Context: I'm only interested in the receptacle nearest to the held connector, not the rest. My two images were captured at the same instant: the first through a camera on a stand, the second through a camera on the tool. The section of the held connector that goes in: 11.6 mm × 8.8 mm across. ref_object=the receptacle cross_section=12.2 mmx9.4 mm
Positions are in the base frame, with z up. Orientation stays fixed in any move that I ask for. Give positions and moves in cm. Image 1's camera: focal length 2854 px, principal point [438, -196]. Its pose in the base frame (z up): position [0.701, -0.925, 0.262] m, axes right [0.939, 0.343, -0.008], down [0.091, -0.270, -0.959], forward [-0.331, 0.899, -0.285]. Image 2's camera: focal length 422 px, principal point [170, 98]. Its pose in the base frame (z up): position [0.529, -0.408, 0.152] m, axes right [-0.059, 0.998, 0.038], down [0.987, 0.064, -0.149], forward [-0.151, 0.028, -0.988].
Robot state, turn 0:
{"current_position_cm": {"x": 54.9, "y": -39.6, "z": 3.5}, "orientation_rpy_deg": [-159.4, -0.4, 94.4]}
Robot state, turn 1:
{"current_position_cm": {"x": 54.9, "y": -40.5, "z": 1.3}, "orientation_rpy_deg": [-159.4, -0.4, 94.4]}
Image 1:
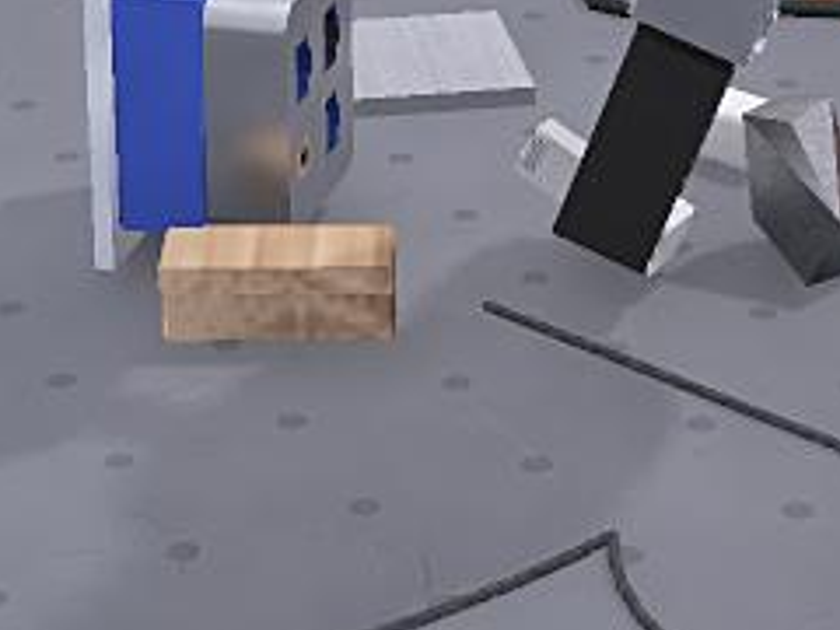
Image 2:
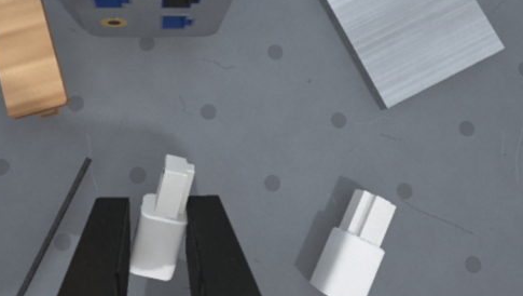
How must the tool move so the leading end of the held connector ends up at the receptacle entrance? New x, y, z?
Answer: {"x": 50.5, "y": -40.8, "z": 1.3}

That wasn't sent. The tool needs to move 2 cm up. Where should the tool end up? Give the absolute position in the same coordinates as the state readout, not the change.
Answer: {"x": 54.9, "y": -40.5, "z": 3.3}

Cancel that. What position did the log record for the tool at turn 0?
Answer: {"x": 54.9, "y": -39.6, "z": 3.5}
